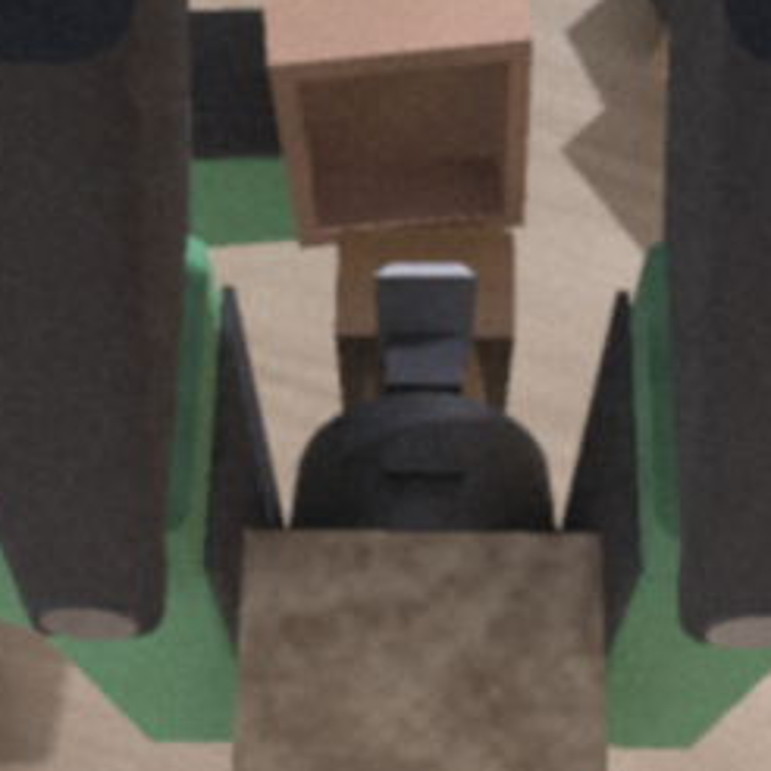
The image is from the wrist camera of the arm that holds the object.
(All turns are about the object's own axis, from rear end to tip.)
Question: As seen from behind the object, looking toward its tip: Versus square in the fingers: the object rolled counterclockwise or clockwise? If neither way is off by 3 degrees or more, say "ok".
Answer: ok

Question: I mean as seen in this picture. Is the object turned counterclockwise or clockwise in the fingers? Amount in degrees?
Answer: 0.0 degrees
